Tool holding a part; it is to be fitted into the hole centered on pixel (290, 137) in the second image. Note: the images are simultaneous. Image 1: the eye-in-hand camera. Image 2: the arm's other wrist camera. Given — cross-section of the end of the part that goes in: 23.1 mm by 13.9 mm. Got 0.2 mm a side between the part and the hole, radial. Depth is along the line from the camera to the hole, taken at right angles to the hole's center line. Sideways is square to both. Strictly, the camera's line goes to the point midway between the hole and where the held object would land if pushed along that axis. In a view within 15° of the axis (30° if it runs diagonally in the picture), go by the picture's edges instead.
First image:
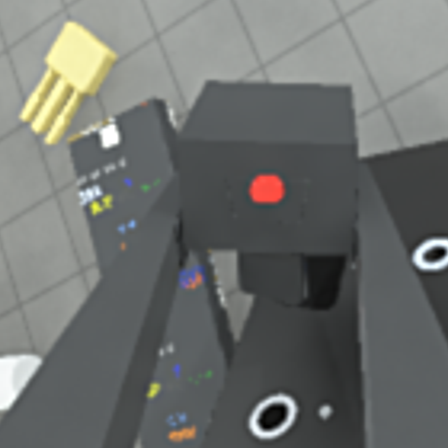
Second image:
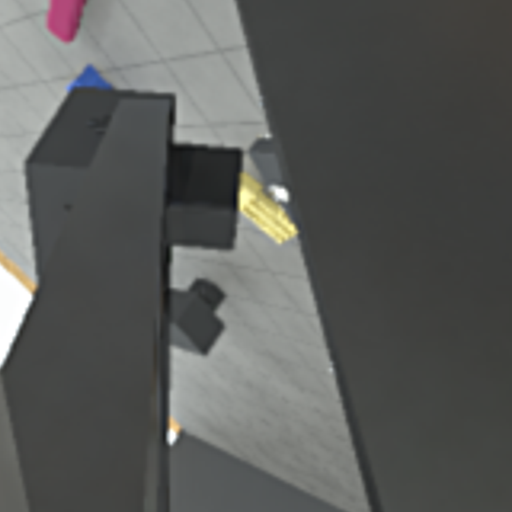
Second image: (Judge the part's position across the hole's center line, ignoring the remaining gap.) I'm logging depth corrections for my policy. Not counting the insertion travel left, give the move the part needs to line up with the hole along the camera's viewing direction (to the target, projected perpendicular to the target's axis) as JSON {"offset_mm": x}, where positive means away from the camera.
{"offset_mm": 9.4}
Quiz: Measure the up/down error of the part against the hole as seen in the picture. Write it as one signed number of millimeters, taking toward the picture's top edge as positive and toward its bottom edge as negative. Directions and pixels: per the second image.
-9.6 mm
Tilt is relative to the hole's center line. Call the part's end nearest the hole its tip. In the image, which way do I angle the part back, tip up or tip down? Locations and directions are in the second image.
Tip up
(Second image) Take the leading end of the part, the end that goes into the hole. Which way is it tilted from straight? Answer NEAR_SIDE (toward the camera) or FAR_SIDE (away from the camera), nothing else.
FAR_SIDE
